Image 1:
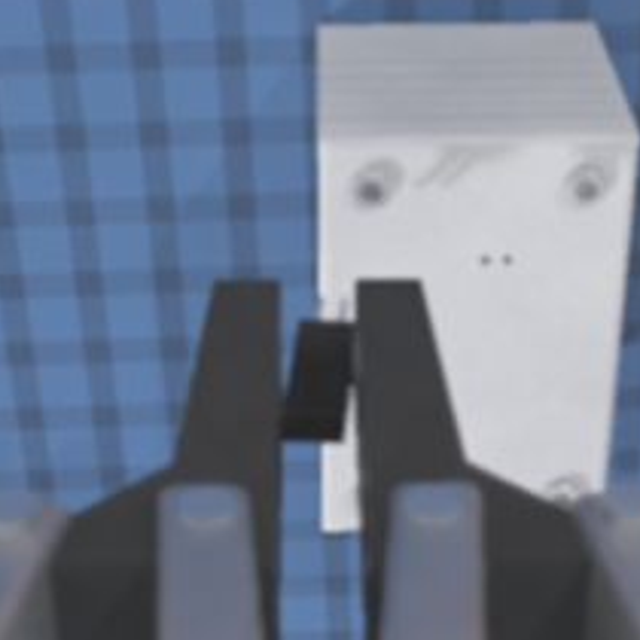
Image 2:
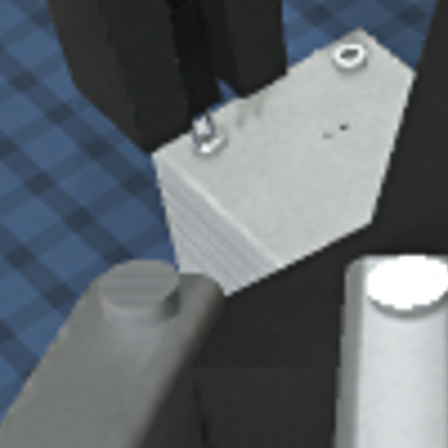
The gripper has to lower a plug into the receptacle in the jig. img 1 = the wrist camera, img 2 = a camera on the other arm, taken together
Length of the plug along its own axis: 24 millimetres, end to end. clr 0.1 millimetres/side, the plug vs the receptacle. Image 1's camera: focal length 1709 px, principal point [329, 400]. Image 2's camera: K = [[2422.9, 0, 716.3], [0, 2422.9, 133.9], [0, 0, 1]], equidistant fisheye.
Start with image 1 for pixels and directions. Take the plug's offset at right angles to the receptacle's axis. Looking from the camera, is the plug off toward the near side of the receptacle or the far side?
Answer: Near side

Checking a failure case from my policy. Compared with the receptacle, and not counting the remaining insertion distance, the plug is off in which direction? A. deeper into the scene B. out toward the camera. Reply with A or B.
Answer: B

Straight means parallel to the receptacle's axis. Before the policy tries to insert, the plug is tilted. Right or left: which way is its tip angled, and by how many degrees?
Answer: Right, 5 degrees

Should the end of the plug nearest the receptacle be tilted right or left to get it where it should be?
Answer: left

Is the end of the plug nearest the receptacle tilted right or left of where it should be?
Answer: right

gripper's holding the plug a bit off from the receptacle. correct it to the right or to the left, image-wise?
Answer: to the right

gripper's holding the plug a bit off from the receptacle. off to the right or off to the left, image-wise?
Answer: to the left
